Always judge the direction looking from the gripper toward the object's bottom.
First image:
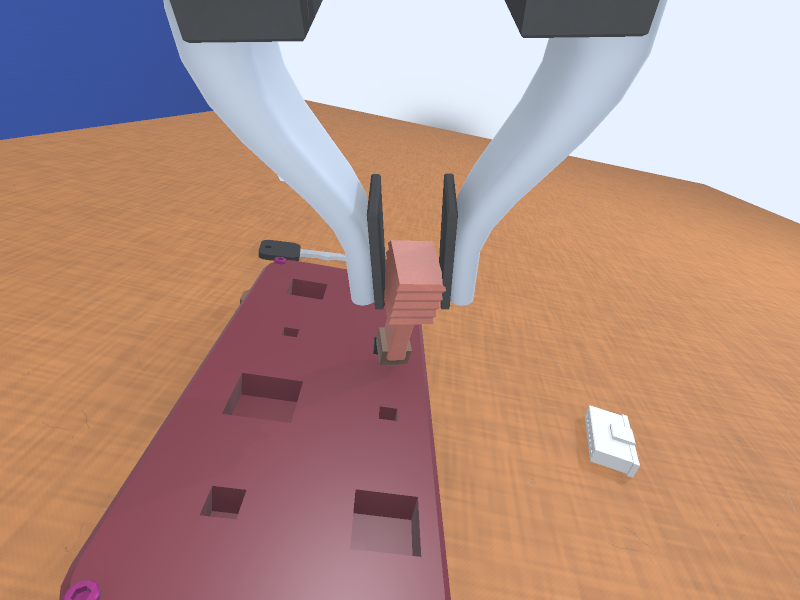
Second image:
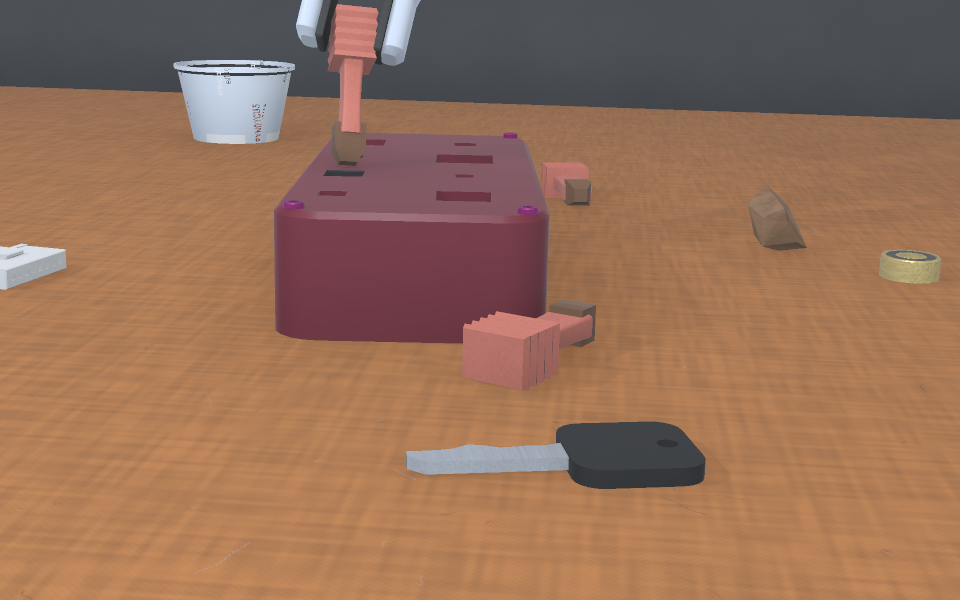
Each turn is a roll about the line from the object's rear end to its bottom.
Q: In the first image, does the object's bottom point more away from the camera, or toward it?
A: Away
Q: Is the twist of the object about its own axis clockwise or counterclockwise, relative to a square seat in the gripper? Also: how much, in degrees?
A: 10° counterclockwise
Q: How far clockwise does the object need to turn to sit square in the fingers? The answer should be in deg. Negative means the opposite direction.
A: 10
